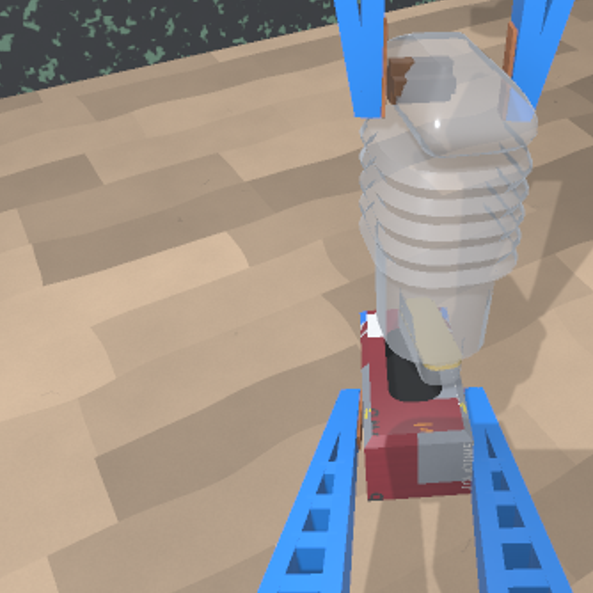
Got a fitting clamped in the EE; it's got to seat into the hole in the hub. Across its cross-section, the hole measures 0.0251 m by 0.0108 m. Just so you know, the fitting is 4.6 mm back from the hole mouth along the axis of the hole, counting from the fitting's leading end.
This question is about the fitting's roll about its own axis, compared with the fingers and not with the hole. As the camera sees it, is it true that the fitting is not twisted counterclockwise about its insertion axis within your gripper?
No
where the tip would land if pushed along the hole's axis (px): [427, 368]
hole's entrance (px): [411, 362]
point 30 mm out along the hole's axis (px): [410, 236]
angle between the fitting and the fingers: 0.0 degrees
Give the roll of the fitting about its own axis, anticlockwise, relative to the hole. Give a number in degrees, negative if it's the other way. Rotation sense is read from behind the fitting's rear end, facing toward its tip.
11.9
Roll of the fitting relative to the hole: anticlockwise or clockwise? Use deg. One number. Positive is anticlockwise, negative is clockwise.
11.9
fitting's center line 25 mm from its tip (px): [436, 246]
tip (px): [427, 350]
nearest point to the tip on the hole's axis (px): [411, 344]
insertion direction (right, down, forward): [-0.01, 0.82, 0.57]
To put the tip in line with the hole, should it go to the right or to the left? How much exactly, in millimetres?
3.3 mm left
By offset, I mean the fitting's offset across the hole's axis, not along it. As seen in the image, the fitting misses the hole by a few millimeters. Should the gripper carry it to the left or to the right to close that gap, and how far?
To the left, 3.3 mm
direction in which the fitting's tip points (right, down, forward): [-0.07, 0.79, 0.61]
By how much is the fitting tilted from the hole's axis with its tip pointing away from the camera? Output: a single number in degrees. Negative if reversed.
2.7
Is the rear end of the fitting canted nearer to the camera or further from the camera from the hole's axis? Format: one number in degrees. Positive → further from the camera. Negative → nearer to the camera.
-2.7
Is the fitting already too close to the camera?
Yes
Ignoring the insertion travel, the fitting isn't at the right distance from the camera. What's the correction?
Move it farther from the camera.
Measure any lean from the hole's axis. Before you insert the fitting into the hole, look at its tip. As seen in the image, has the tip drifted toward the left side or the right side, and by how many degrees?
The left side, 3.4 degrees
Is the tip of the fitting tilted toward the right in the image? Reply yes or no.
no
